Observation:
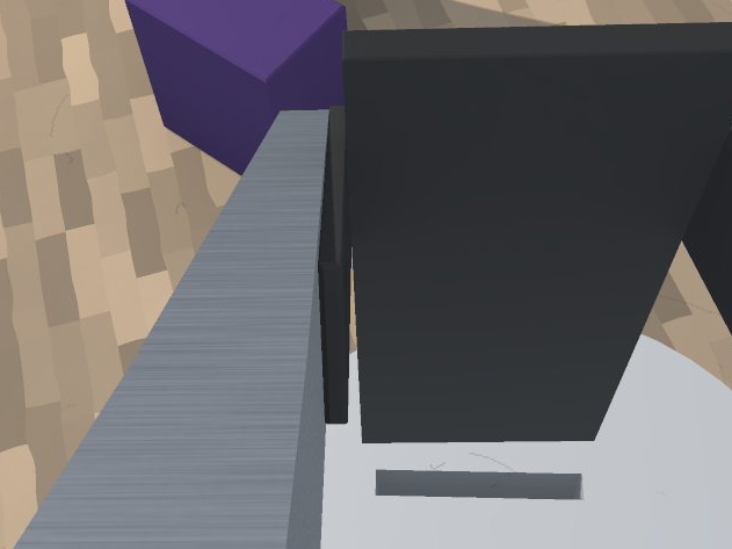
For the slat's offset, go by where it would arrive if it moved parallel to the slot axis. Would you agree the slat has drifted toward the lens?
Yes
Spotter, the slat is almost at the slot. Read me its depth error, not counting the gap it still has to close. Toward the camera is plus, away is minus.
+3.3 mm
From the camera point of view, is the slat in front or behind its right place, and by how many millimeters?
In front, 3.3 mm
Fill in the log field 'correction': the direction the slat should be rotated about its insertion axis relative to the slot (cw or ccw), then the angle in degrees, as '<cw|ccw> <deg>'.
cw 2.3
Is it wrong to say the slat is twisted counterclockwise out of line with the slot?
No
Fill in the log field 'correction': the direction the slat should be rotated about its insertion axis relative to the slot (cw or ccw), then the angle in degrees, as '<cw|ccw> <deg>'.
cw 2.3
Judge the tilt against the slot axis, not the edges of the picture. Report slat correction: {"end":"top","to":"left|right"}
{"end":"top","to":"left"}
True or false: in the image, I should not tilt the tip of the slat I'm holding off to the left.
True
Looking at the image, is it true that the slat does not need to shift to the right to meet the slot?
No
